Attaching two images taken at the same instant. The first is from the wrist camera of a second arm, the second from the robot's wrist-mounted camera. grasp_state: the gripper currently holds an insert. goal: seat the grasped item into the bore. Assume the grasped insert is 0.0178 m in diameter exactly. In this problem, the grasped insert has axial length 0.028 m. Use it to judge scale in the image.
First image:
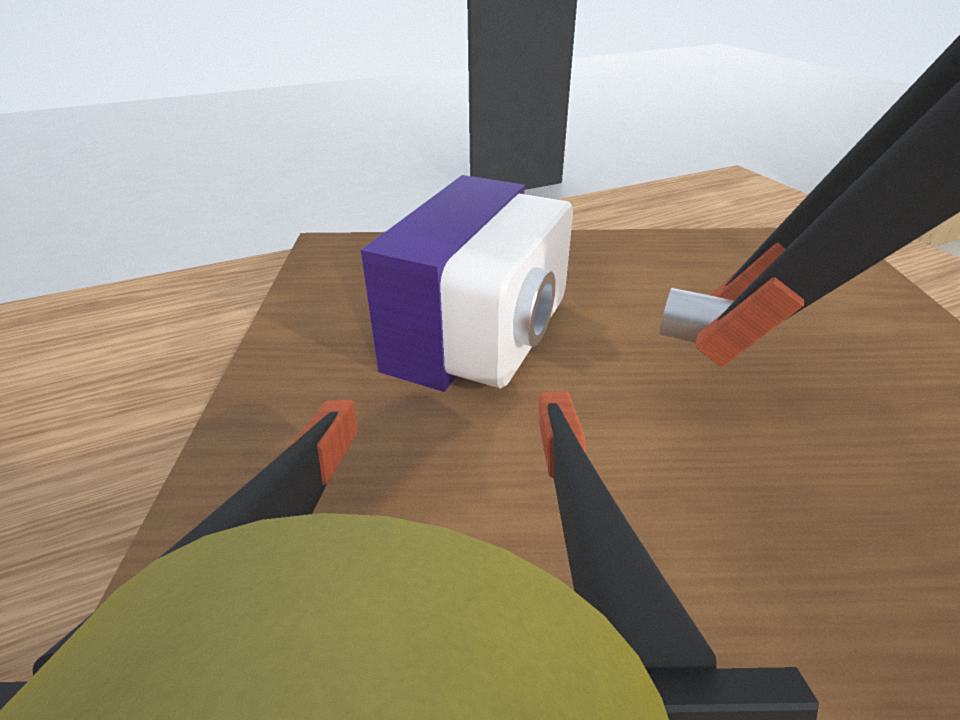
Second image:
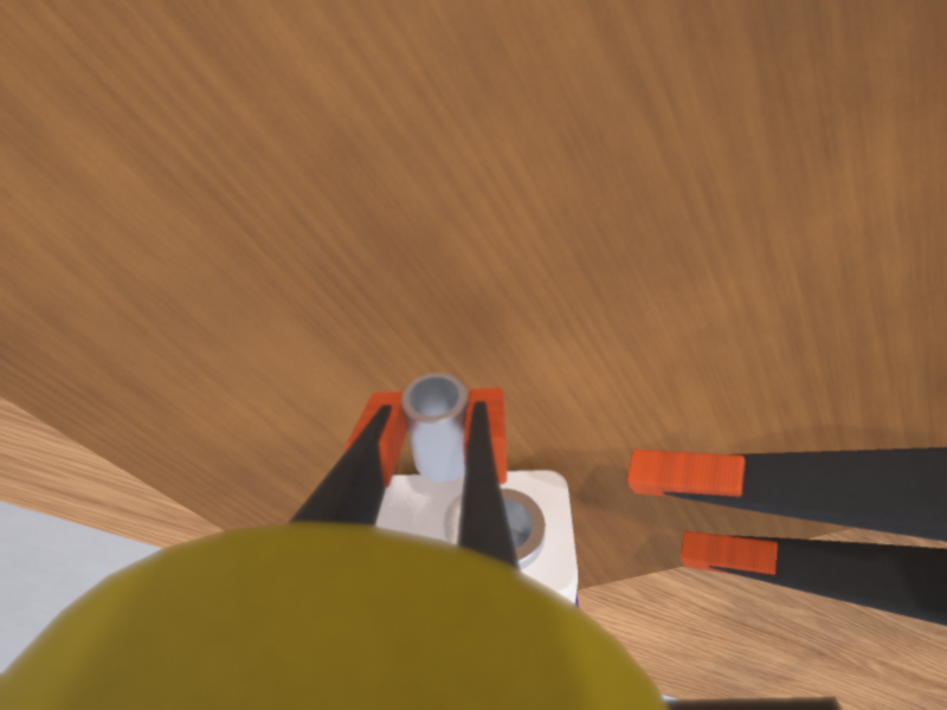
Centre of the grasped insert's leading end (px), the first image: (665, 311)
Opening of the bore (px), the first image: (543, 309)
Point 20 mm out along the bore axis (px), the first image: (595, 321)
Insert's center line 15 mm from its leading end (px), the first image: (707, 320)
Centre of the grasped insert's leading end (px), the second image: (443, 456)
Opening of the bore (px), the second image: (502, 524)
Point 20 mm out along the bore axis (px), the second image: (500, 493)
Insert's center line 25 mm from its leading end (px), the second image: (435, 403)
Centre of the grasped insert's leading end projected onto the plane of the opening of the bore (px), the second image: (455, 527)
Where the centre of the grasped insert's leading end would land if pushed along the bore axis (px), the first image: (556, 287)
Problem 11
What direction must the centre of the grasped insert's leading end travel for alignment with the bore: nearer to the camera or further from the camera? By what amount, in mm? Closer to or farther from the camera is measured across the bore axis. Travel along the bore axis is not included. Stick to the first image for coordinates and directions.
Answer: Nearer, 13.5 mm
